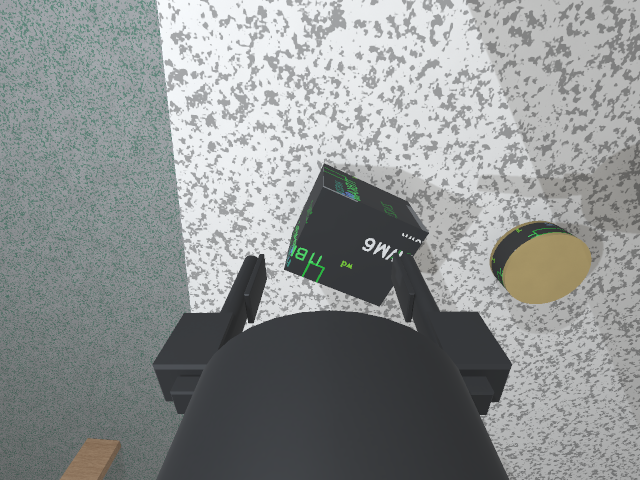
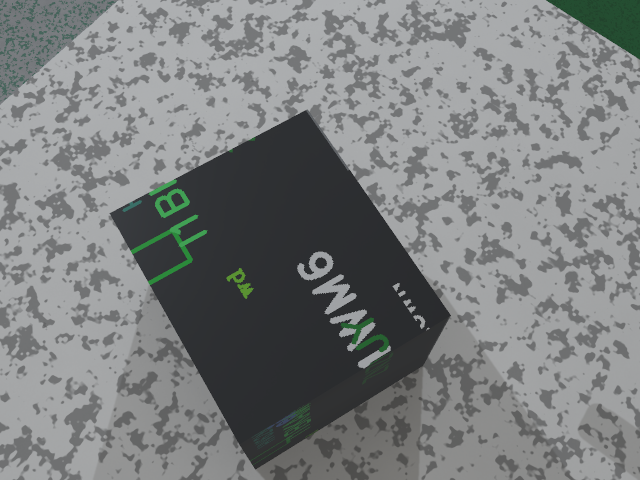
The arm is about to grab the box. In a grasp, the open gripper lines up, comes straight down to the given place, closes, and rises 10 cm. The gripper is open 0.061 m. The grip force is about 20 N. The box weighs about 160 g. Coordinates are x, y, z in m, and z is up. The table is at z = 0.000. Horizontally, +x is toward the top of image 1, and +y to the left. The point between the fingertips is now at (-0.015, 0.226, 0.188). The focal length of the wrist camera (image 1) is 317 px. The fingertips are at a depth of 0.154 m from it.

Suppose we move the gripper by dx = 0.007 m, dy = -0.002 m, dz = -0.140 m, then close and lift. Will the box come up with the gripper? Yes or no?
No

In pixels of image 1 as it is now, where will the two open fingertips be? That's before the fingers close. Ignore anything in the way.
(295, 176) and (365, 175)

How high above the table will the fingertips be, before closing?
0.048 m

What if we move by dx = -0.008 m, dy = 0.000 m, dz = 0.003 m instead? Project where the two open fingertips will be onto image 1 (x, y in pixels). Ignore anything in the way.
(266, 284) and (391, 283)

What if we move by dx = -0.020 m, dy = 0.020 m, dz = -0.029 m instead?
(243, 270) and (345, 269)

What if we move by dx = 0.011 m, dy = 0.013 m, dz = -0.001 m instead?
(236, 246) and (365, 245)

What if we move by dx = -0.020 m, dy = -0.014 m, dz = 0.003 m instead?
(295, 304) and (417, 303)

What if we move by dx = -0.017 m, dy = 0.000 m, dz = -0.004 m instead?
(269, 289) and (387, 289)

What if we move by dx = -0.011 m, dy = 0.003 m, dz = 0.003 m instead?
(259, 288) and (384, 287)

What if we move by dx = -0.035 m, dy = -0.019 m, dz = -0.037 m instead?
(309, 283) and (404, 282)

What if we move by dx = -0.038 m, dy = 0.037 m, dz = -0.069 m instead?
(236, 262) and (318, 261)
